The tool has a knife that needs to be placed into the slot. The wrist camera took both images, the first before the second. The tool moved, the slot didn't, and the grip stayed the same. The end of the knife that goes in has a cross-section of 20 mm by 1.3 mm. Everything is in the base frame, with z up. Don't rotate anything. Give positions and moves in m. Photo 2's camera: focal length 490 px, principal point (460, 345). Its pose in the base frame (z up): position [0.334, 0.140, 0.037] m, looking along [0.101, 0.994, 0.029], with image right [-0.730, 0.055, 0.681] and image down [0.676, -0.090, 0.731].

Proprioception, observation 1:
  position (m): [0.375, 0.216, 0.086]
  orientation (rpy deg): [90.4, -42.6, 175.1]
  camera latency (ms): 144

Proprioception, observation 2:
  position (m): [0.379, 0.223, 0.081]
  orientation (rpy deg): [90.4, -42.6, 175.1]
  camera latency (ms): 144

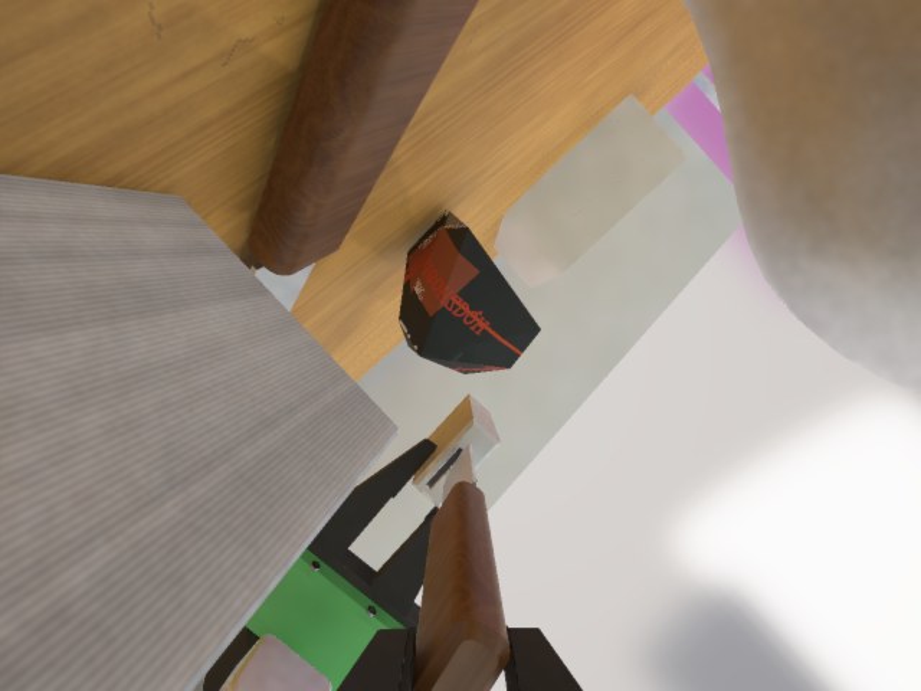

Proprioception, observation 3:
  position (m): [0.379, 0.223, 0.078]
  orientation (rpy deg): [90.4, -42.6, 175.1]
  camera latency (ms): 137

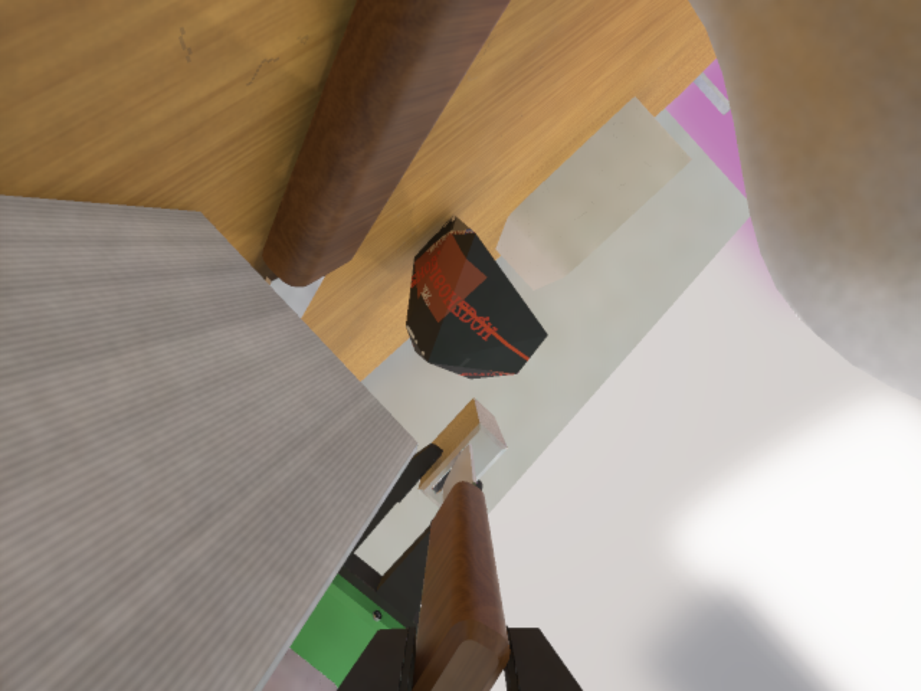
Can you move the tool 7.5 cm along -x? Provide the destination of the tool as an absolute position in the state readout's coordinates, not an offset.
[0.304, 0.223, 0.078]
